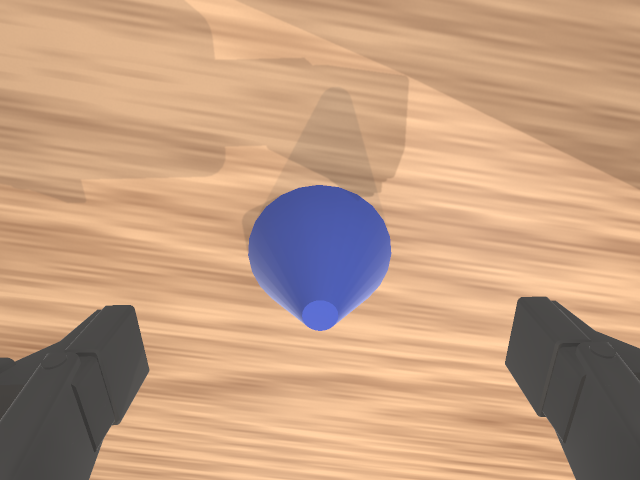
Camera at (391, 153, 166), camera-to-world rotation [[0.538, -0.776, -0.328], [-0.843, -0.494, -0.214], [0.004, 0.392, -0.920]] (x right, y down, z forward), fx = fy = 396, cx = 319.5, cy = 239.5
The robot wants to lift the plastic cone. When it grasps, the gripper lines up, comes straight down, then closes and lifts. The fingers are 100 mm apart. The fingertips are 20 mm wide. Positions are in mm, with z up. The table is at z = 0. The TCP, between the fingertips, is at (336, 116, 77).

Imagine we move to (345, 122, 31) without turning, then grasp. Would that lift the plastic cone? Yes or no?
No

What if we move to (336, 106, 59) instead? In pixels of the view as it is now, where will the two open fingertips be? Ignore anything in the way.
(196, 317) and (507, 310)

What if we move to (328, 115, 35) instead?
(182, 285) and (446, 280)
